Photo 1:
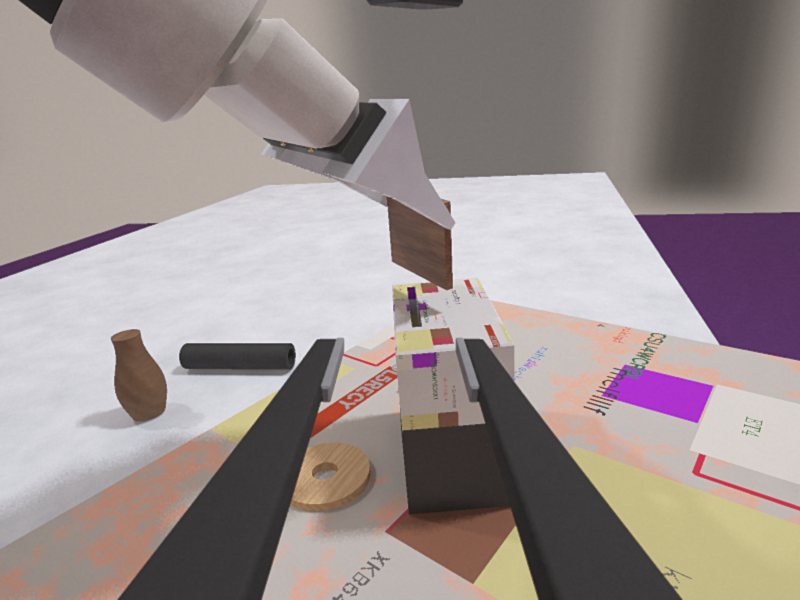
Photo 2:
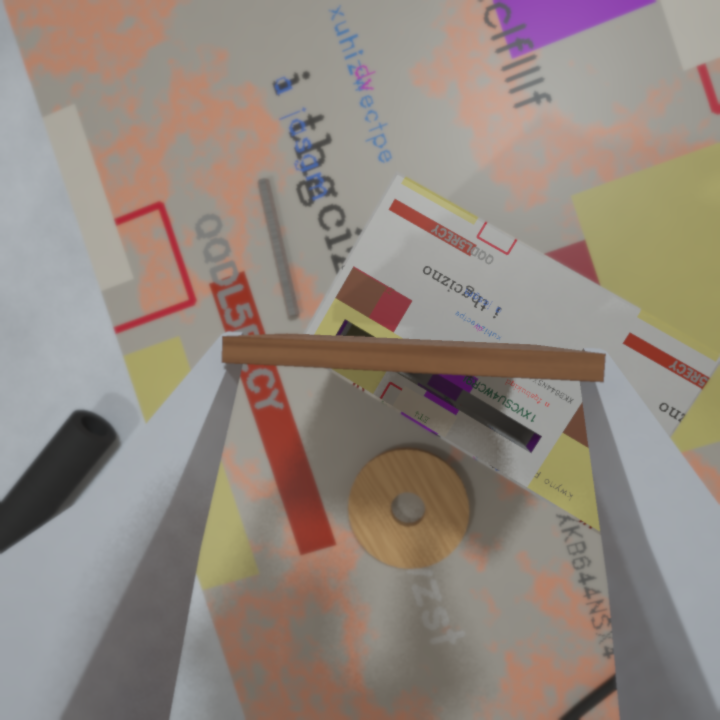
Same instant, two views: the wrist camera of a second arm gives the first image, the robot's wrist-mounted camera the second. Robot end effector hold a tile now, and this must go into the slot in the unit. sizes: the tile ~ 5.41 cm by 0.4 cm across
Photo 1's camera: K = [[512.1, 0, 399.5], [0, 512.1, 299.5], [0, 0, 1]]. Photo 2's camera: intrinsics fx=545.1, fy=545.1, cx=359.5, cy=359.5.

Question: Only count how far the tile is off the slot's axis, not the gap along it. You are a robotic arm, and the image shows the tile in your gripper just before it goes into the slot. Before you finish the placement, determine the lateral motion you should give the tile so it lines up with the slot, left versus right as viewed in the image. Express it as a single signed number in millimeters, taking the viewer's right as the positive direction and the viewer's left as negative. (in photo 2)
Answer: +6 mm
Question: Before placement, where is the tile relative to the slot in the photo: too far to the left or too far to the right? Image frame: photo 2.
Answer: It's too far to the left.
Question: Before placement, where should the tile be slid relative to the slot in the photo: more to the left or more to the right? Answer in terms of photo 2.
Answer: It should be slid more to the right.
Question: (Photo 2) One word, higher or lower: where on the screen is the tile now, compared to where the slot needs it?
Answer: higher
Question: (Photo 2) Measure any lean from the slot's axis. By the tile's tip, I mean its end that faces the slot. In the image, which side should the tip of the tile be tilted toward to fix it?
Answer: Right
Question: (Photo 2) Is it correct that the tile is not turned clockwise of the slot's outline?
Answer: Yes
